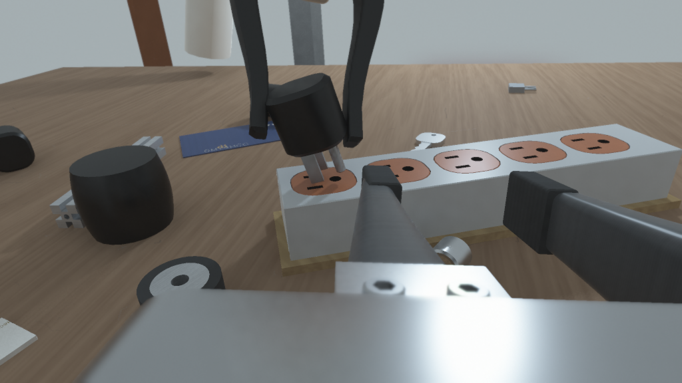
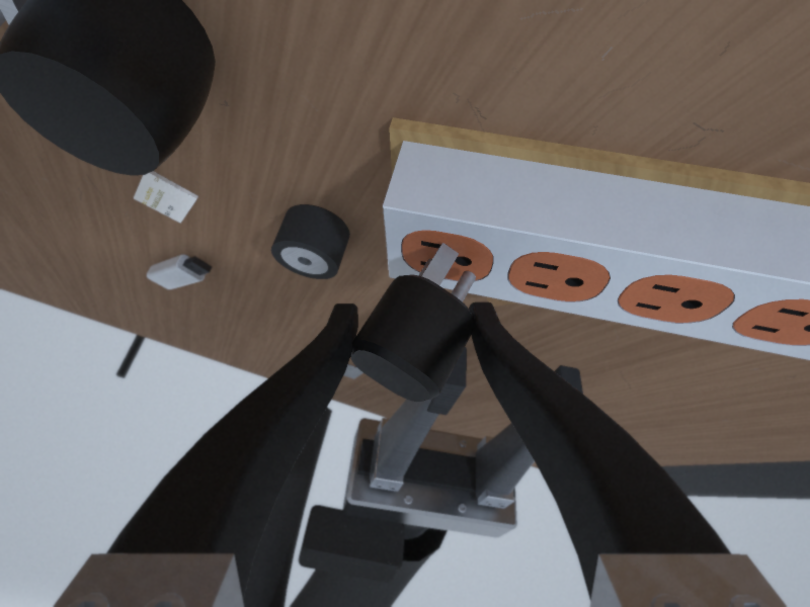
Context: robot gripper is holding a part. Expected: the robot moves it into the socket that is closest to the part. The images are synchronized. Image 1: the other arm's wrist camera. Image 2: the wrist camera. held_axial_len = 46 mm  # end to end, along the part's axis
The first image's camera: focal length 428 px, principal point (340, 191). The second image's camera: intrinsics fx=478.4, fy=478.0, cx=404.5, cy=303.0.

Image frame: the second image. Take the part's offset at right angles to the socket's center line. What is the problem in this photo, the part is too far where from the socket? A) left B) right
B
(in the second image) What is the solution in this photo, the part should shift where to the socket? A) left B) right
A
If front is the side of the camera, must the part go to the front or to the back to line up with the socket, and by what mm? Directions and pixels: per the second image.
To the back, 1.3 mm.
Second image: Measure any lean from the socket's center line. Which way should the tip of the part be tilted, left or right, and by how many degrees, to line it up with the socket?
Left, 16 degrees
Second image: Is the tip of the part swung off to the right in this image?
Yes.
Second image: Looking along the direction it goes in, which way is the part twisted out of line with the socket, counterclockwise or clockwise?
It's twisted 20° clockwise out of line.
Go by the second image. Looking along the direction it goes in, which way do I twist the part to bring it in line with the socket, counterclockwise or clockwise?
Twist it 20° counterclockwise.
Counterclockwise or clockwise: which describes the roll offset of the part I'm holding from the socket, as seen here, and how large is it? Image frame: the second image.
Clockwise, 20°.
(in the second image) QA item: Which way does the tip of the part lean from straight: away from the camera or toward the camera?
The tip leans 2° away from the camera.
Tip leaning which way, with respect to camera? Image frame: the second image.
Away from the camera.
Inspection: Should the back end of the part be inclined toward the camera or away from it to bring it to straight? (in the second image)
The back end should be inclined 2° away from the camera.
